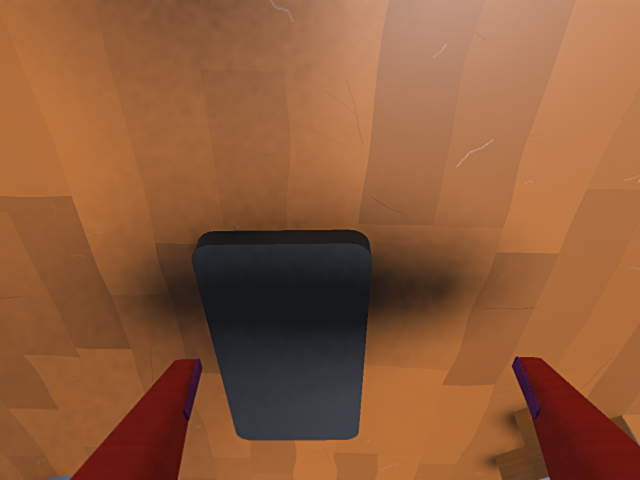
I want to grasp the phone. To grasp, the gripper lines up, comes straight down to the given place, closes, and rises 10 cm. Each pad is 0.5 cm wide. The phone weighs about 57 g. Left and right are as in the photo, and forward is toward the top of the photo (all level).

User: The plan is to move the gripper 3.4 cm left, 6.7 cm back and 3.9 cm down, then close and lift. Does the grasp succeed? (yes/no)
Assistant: yes
